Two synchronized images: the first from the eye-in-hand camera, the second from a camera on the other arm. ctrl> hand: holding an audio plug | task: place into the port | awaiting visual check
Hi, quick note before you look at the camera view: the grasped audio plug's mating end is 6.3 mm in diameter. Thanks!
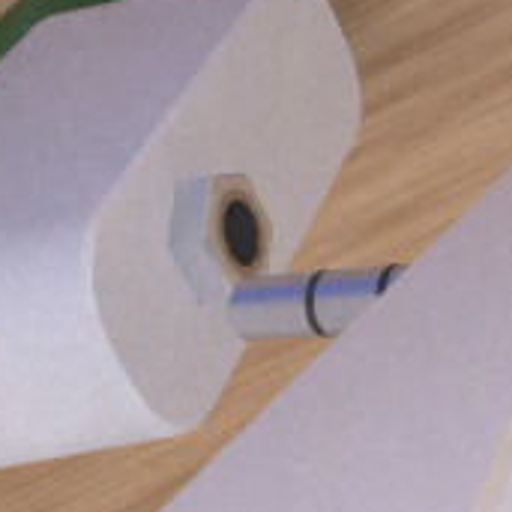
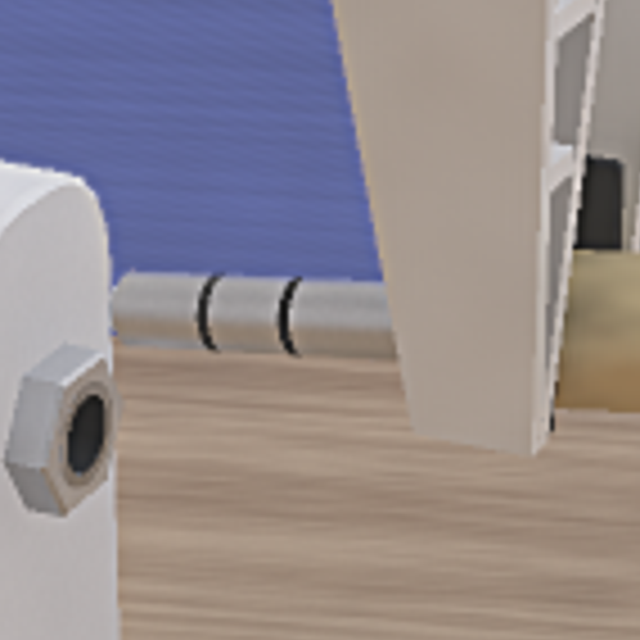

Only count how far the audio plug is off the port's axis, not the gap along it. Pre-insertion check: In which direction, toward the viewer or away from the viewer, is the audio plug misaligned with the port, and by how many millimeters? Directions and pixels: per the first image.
Toward the viewer, 10.7 mm
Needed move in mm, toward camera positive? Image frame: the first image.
-10.7 mm
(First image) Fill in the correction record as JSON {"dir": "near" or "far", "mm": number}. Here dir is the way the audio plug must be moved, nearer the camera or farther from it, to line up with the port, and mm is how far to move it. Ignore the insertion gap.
{"dir": "far", "mm": 10.7}
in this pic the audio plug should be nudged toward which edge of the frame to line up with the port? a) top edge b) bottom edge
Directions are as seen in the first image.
a
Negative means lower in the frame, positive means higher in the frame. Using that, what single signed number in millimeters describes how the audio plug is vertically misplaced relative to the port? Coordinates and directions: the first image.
-7.6 mm
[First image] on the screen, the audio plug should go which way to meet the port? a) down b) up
b
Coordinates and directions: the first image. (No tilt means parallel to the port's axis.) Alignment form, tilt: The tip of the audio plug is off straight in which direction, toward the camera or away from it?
The tip is off straight by 7° away from the camera.
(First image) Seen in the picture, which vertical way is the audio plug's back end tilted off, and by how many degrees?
Down, 5°
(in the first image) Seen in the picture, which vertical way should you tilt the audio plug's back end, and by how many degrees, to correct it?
Up, 5°
